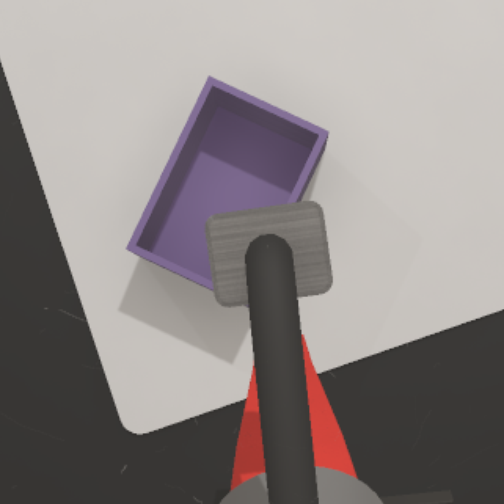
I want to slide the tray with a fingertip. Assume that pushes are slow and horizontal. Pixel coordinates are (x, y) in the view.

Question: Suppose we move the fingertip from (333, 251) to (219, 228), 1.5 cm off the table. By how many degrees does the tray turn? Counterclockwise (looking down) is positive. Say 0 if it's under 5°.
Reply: -32
